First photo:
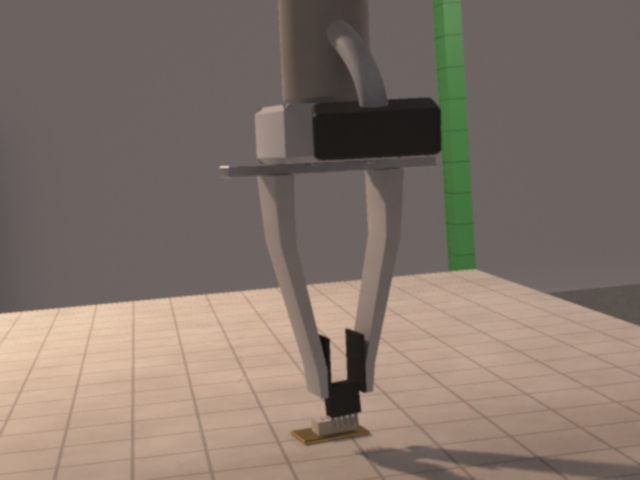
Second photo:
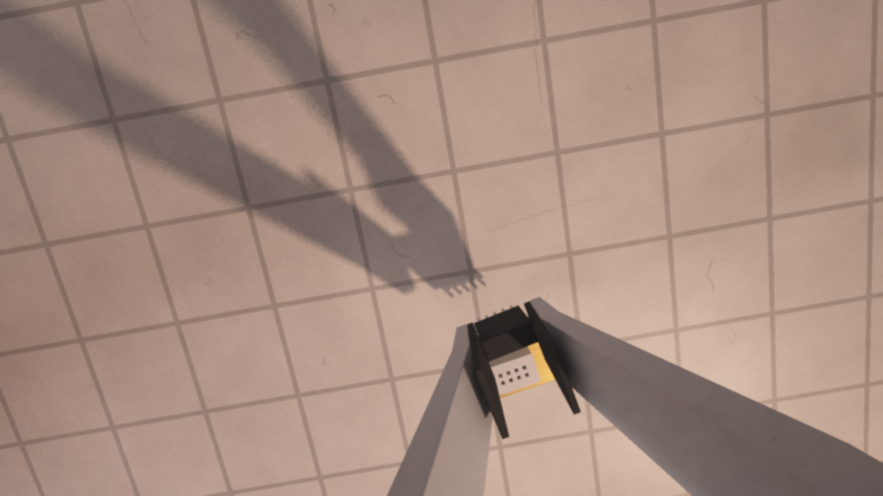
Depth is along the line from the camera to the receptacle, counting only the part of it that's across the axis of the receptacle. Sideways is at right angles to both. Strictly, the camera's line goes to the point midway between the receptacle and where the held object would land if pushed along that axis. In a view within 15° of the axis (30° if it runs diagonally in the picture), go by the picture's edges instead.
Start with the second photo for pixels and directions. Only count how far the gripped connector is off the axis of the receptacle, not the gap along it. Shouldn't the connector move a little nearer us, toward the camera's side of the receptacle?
No
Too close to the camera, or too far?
Too close.
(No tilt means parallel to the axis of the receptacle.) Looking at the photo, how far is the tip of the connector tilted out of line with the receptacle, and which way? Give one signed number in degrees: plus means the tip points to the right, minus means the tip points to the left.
-2°
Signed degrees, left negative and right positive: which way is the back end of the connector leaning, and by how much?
+2°
